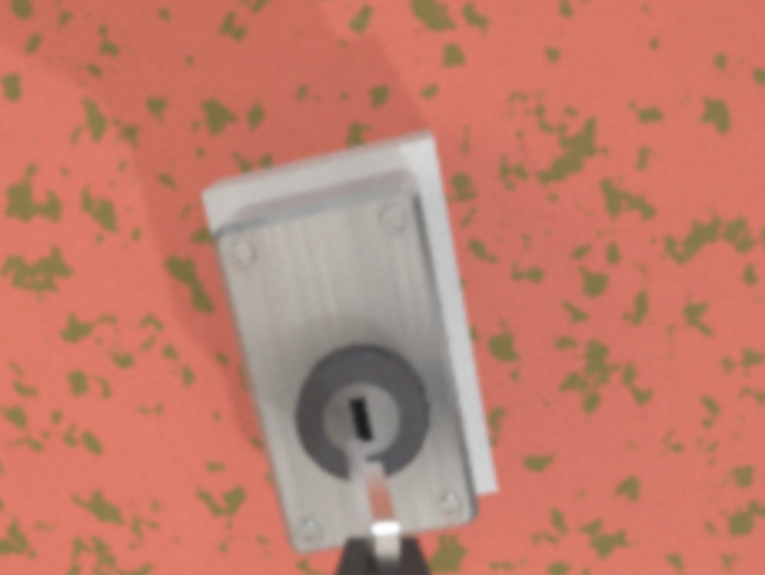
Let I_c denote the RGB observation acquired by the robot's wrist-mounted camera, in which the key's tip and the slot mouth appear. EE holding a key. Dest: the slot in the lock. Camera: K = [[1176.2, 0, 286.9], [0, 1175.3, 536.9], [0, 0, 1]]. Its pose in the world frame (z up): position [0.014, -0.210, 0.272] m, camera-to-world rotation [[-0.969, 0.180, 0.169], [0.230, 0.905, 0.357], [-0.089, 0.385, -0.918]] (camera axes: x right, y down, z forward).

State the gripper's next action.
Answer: Swing the key's tail end 10.2 degrees left and 11.2 degrees to the near side, pivoting on its tip. Turn it 10.7 degrees counterclockwise, as seen from its tail end. Move the key 1 mm right and 6 mm to the near side. Then push it straight in.
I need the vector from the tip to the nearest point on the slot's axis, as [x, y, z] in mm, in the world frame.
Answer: [-2.8, -5.0, 0.0]
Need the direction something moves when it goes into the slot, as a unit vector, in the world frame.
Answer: [0.00, 0.00, -1.00]
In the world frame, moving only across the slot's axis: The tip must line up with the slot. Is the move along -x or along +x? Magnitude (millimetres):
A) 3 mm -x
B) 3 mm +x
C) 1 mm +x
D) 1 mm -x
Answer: A
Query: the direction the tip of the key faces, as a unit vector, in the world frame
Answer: [0.11, -0.24, -0.97]
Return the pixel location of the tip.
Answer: [352, 449]
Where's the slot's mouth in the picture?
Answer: [361, 420]
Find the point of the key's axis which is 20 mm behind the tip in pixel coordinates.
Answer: [366, 507]
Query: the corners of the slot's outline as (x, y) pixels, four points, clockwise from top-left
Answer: [348, 399], [365, 396], [374, 440], [358, 444]
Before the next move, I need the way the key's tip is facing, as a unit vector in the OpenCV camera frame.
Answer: [-0.07, -0.57, 0.82]
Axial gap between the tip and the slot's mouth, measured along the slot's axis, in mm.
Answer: 1 mm
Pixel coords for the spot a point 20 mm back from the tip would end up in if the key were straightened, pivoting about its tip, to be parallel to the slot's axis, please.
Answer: [347, 486]
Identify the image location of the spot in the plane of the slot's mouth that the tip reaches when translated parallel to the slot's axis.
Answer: [352, 448]
